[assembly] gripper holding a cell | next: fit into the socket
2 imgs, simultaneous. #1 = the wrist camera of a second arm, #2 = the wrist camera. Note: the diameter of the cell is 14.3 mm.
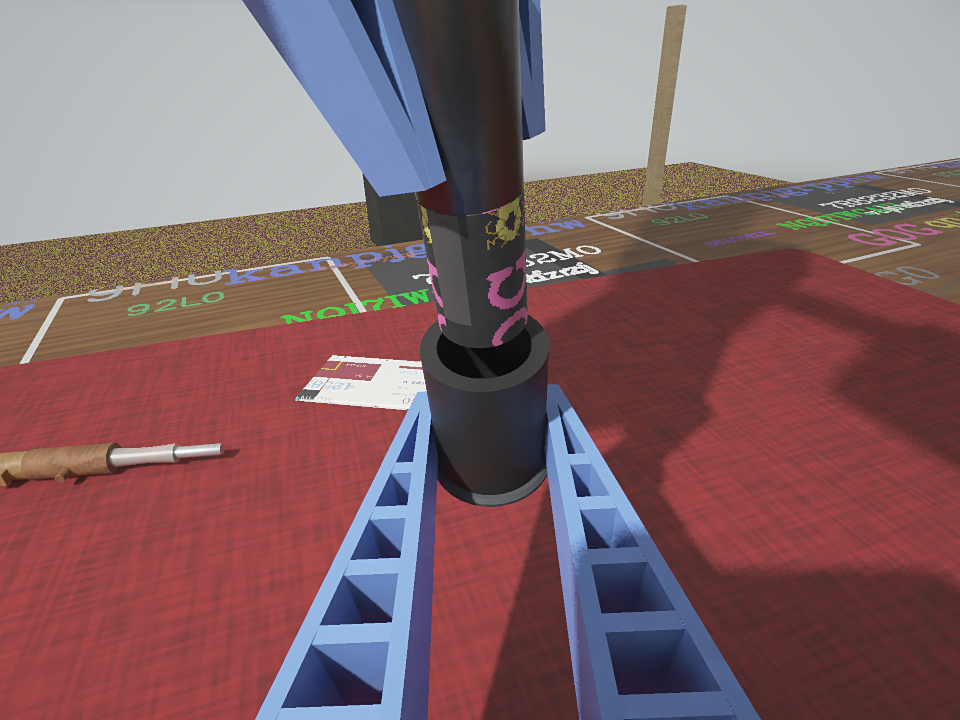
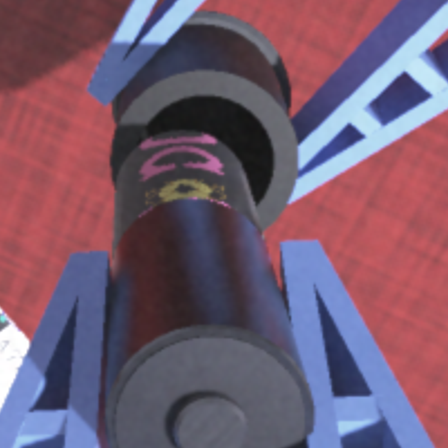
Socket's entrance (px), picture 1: (484, 344)
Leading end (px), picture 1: (483, 318)
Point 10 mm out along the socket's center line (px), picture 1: (480, 293)
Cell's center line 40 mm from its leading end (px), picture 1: (453, 40)
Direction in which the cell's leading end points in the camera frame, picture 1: [0.08, 0.70, 0.71]
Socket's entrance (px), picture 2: (204, 163)
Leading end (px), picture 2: (181, 193)
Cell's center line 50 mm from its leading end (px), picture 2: (210, 423)
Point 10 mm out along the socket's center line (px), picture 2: (206, 191)
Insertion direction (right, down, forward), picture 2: [0.02, -0.28, 0.96]
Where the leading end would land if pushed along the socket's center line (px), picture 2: (181, 187)
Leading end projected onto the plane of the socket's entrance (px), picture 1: (483, 329)
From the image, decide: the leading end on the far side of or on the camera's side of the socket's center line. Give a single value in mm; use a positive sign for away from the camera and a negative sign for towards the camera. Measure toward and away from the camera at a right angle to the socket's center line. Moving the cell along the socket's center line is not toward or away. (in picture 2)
2.7
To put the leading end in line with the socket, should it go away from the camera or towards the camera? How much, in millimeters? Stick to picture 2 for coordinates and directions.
Towards, 2.7 mm
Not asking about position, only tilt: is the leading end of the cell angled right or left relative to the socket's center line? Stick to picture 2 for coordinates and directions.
Left
